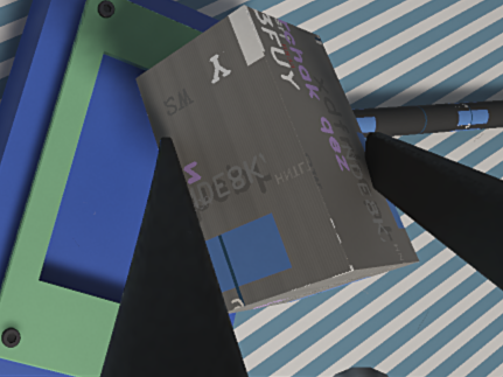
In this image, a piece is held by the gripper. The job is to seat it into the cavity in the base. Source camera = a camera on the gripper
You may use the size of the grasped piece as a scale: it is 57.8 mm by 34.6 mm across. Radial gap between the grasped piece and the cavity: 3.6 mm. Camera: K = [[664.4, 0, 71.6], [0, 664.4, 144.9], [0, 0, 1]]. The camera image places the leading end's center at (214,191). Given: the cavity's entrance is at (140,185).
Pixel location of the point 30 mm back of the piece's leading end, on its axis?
(324,139)

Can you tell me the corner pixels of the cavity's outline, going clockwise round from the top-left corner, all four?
(104,50), (230,101), (177,320), (38,280)

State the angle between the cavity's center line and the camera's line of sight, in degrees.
25°

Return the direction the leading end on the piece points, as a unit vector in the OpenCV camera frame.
[-0.65, 0.42, 0.63]

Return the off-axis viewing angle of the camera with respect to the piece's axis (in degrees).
60°

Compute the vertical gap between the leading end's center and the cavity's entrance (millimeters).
25 mm

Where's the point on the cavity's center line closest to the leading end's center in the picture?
(185,179)

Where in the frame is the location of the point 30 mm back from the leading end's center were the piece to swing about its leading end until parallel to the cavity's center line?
(292,185)

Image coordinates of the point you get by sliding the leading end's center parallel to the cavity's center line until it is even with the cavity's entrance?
(167,195)

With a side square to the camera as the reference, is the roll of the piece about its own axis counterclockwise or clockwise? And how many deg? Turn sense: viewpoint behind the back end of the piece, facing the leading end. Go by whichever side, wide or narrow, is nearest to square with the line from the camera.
clockwise, 15°

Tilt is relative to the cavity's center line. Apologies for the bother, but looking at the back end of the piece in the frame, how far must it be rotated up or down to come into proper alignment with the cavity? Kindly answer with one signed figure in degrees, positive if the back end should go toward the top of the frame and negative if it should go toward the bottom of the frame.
-18°

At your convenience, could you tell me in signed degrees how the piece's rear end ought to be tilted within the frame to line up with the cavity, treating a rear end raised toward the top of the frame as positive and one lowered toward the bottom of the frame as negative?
-18°

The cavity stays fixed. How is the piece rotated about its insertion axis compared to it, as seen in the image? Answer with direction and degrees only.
counterclockwise 22 degrees

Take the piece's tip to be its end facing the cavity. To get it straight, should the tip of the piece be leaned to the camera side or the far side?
Lean it 27° to the far side.

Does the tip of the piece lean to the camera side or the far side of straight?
It leans to the camera side, by 27°.

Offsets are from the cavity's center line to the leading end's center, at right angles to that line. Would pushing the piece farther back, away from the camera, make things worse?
Yes

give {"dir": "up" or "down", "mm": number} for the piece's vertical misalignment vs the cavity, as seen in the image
{"dir": "down", "mm": 3}

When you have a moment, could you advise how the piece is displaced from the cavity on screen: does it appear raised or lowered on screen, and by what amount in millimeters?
Lowered, 3 mm
